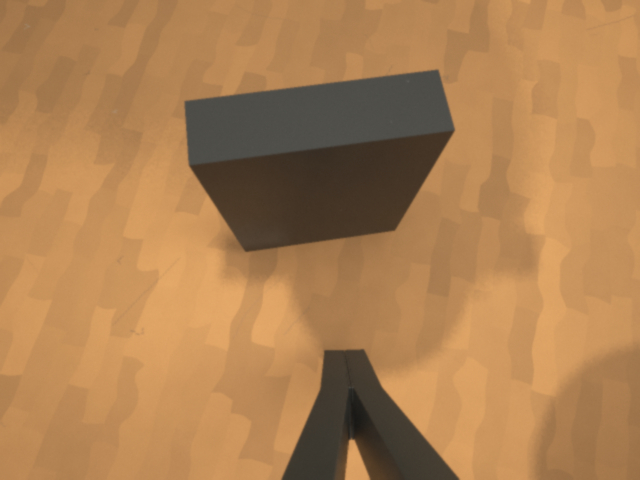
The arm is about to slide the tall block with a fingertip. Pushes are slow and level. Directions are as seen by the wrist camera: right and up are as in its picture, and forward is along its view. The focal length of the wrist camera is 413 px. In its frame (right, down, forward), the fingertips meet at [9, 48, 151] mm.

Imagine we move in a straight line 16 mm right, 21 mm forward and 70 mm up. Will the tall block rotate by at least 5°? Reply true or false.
true

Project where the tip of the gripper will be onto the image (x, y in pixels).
[380, 187]
